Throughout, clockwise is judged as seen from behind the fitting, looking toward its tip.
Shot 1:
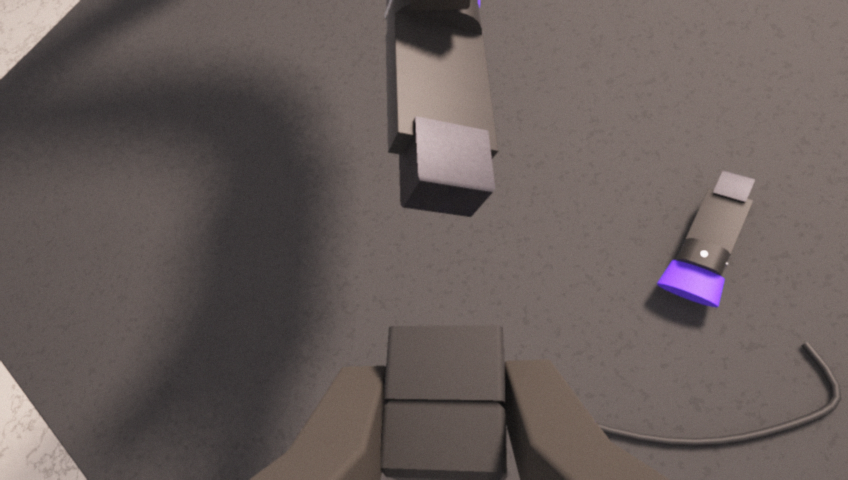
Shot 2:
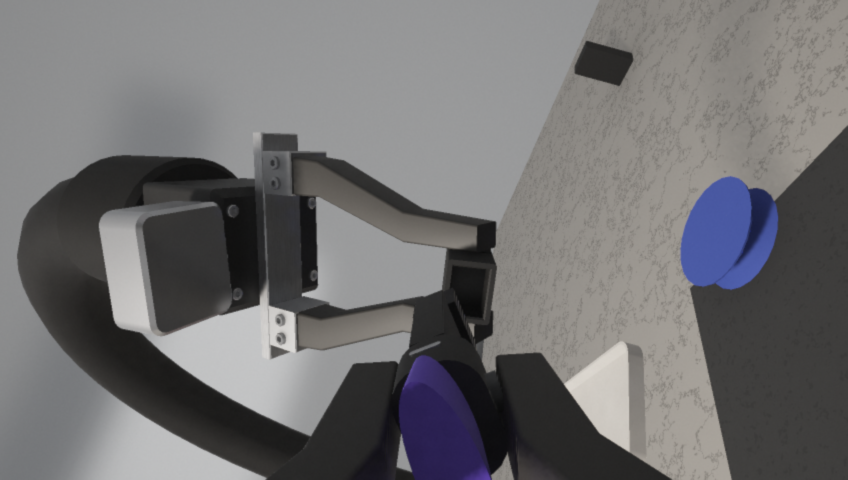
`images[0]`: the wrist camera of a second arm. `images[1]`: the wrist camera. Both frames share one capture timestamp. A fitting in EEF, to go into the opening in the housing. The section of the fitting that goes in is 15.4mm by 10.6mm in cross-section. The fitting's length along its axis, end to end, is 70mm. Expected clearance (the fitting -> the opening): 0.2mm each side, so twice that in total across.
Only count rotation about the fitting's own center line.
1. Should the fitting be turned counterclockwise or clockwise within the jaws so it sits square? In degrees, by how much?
18° clockwise
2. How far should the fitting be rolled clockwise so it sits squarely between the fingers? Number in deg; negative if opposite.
18
